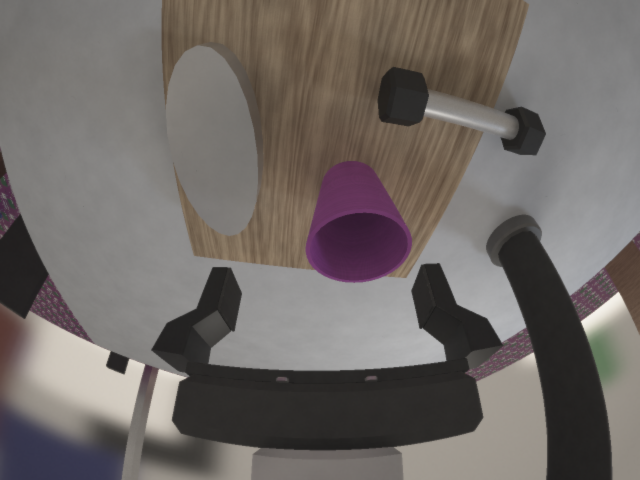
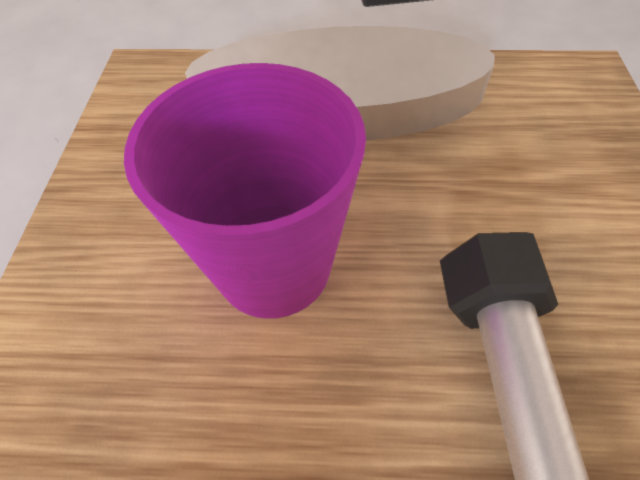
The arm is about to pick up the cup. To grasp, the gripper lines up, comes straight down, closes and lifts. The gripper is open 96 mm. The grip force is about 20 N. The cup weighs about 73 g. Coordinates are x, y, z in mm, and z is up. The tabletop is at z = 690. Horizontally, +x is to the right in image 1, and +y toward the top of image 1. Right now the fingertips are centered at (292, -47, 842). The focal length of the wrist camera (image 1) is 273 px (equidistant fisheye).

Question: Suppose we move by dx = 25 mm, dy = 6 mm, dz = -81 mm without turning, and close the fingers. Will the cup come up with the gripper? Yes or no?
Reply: No

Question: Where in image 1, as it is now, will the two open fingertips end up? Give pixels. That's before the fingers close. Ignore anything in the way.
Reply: (294, 185) and (422, 185)

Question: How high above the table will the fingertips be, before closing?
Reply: 72 mm

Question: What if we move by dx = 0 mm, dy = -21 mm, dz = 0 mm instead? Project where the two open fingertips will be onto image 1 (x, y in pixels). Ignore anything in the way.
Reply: (245, 301) and (406, 298)

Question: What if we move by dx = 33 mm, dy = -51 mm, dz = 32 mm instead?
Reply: (300, 370) and (448, 361)

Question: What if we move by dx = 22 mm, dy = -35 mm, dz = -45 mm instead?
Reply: (288, 260) and (417, 257)

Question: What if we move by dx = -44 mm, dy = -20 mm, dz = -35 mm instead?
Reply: (195, 256) and (331, 255)
